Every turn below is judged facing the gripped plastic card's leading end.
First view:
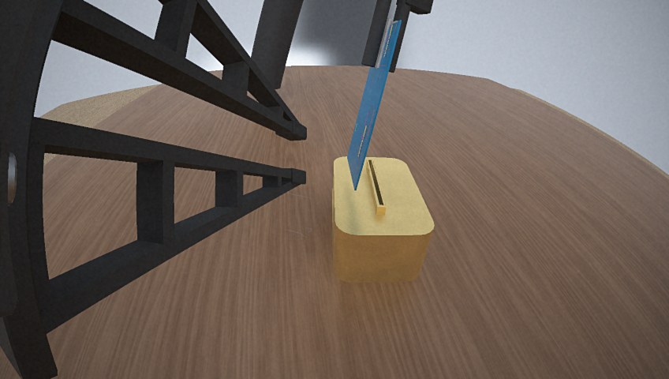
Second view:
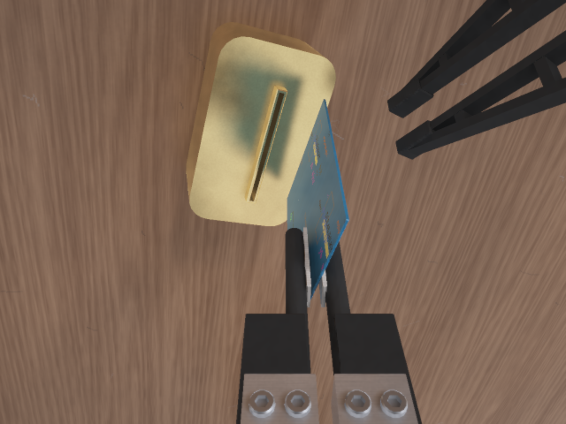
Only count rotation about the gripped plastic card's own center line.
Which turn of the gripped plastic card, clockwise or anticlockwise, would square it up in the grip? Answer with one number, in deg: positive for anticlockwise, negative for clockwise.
-16.6

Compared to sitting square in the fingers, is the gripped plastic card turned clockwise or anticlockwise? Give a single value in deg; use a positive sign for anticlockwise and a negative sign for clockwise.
16.6
